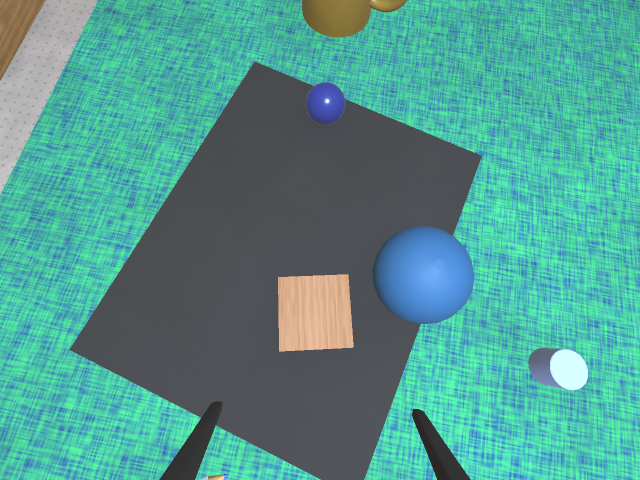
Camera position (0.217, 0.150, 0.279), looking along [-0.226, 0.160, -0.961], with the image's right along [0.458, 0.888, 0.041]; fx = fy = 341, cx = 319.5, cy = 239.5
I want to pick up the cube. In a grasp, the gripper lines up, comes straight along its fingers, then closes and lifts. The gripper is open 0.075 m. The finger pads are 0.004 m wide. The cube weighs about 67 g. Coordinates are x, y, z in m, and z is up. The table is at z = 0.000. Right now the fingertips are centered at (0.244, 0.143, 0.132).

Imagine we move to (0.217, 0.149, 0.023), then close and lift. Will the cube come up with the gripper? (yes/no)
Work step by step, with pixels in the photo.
Open fingertips: (251, 335) and (354, 340)
Their height above the table: 0.023 m
Way in: clear.
The fingers overlap it by 0.026 m from their tips.
Width at the pads: 0.047 m
Once gripped, the pads press on it head-on.
Weight: about 67 g
Center of mass: (314, 313)
The pads can hold that.
Answer: yes

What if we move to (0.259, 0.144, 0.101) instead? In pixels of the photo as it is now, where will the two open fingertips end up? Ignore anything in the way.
(253, 423) and (412, 428)

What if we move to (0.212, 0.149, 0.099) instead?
(224, 326) and (371, 332)

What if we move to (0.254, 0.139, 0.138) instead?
(219, 440) and (422, 447)
